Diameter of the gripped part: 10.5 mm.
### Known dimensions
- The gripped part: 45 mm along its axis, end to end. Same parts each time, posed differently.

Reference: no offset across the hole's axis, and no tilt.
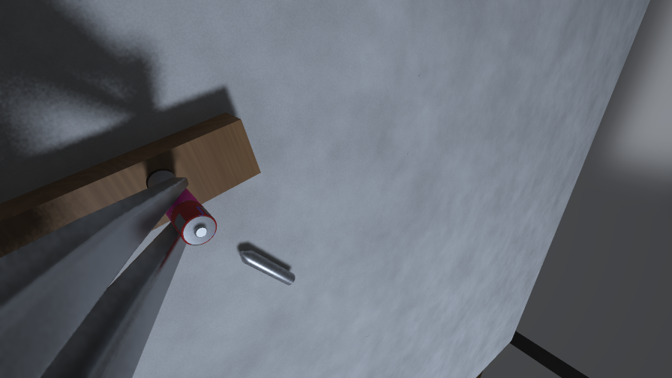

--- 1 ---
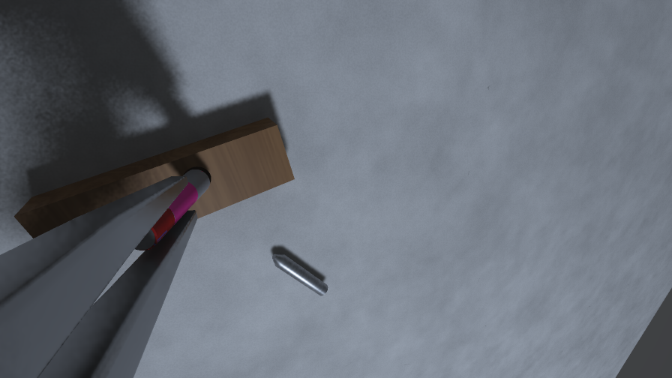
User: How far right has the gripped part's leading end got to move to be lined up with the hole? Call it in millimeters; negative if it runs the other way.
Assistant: 0.0

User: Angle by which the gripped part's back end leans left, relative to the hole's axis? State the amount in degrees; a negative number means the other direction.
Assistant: 24

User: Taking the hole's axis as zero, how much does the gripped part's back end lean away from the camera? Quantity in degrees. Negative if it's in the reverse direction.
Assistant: -1
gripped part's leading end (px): (197, 180)
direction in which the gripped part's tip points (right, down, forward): [-0.03, -0.37, 0.93]

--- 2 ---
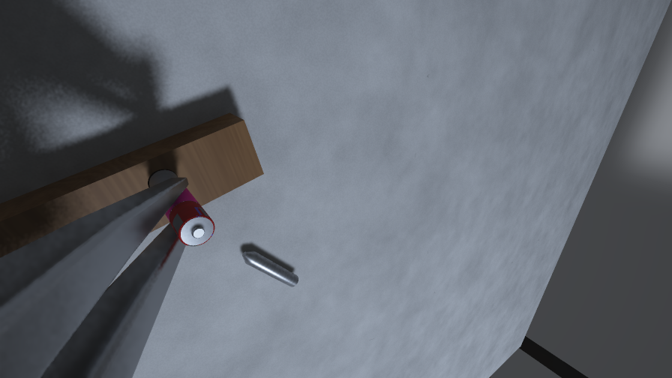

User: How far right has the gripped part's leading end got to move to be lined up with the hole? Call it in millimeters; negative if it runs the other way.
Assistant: -0.1

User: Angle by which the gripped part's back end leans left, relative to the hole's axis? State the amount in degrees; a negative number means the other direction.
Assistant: 0

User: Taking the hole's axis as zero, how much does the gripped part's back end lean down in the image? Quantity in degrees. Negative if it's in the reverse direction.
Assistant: 0
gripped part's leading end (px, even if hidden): (164, 182)
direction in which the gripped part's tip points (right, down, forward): [-0.62, -0.34, 0.70]

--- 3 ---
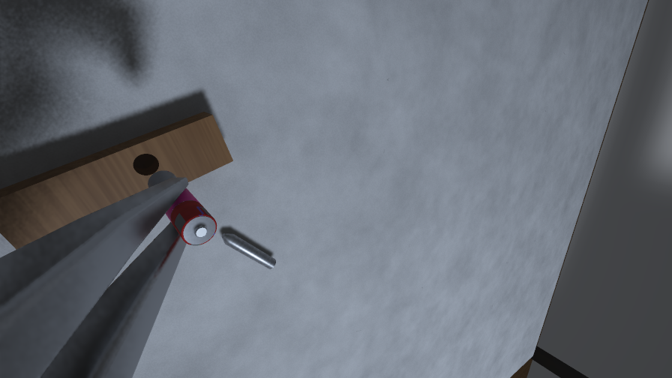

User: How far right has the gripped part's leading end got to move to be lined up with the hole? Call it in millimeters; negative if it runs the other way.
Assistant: -1.0

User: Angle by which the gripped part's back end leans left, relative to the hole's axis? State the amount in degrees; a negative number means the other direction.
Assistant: -3

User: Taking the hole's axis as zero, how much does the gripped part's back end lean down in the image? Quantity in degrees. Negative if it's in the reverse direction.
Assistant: 5
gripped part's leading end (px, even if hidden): (162, 182)
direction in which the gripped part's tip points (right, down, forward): [-0.64, -0.33, 0.69]

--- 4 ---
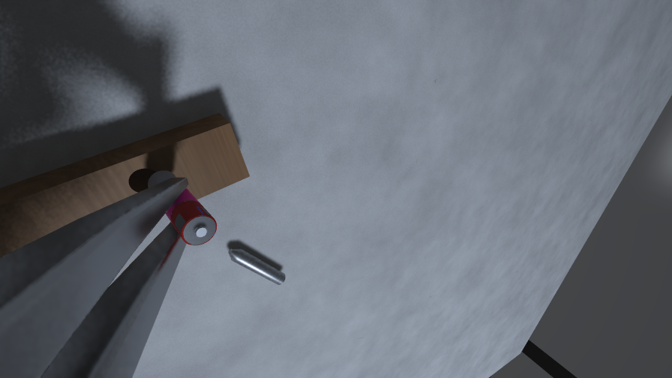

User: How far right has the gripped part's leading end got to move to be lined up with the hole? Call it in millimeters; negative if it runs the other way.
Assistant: -5.8

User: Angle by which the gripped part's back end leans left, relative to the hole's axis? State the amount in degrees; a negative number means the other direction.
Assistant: -7

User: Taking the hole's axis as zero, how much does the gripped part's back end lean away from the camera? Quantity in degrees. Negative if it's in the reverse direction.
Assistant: -3
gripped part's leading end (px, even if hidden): (162, 182)
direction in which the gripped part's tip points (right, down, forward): [-0.64, -0.33, 0.69]

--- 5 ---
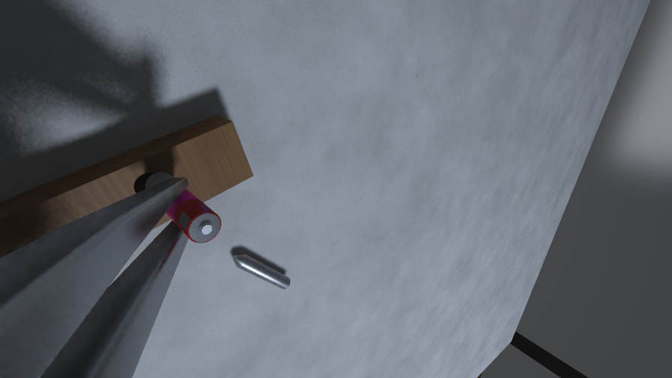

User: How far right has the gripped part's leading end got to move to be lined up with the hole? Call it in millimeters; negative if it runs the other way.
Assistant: -3.2

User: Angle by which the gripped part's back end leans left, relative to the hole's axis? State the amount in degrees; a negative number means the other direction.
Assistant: -4

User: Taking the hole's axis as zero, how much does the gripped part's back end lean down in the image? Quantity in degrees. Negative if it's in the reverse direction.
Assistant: -1
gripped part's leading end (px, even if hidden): (159, 184)
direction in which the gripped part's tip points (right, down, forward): [-0.69, -0.30, 0.66]

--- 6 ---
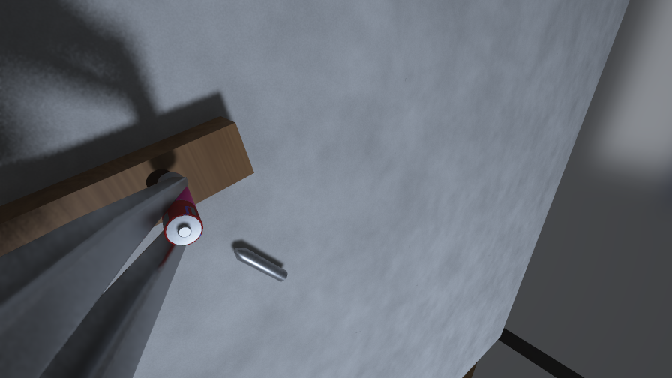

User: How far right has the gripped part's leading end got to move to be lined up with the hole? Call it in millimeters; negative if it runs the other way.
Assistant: -2.0

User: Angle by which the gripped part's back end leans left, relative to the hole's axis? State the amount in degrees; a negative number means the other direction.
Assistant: 11

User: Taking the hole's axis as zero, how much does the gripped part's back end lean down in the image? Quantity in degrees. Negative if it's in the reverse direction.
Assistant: -4
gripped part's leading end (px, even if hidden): (171, 184)
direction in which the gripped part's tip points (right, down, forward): [-0.51, -0.31, 0.80]

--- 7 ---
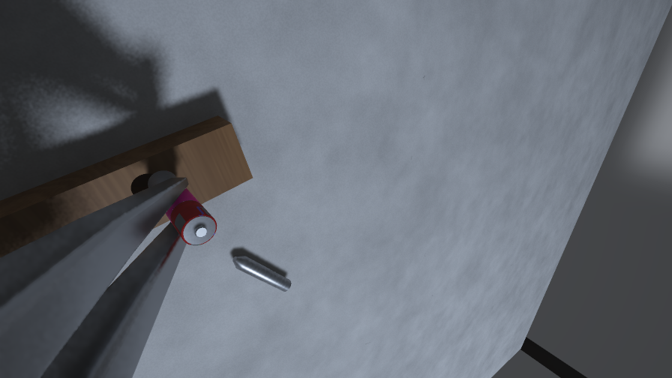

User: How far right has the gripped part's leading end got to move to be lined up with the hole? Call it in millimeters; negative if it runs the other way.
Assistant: -5.3

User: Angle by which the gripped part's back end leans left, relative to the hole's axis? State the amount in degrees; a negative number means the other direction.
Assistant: -2
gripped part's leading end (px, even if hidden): (162, 182)
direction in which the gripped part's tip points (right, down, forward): [-0.64, -0.33, 0.69]
